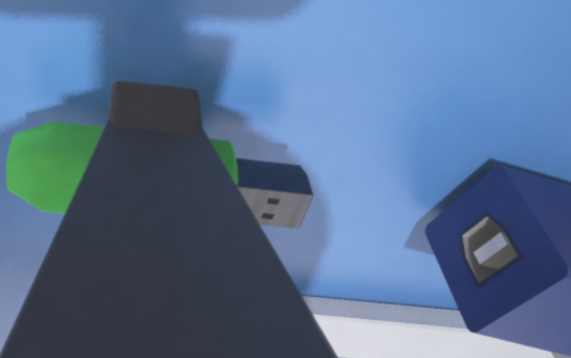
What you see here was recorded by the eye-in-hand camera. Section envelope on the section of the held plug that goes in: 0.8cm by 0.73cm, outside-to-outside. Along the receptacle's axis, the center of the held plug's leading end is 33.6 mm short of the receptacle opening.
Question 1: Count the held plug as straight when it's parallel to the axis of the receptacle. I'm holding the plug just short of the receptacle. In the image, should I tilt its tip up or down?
Down

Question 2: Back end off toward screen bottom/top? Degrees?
Toward screen bottom, 8°

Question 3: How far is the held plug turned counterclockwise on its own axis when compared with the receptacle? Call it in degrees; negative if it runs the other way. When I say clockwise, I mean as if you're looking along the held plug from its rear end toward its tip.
3

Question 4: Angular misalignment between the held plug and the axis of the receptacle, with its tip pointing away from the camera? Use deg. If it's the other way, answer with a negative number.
-10

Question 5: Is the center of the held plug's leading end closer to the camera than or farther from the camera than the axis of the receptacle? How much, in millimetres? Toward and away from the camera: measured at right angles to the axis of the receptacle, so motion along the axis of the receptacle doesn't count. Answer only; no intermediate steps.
1 mm farther

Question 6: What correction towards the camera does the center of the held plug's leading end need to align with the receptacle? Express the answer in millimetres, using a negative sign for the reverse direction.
1

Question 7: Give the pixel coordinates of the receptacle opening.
x=485, y=247

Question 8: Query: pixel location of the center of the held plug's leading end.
x=301, y=194

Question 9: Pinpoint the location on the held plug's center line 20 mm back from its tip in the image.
x=177, y=180

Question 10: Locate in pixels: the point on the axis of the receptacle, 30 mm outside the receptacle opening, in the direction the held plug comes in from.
x=323, y=203

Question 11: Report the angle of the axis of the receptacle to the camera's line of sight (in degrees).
46

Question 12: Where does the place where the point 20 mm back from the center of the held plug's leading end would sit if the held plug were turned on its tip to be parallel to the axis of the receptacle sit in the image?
x=185, y=163

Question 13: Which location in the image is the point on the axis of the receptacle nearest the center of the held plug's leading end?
x=303, y=198

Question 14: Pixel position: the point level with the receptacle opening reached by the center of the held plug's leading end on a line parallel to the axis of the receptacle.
x=483, y=243

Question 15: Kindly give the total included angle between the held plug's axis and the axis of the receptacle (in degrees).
13
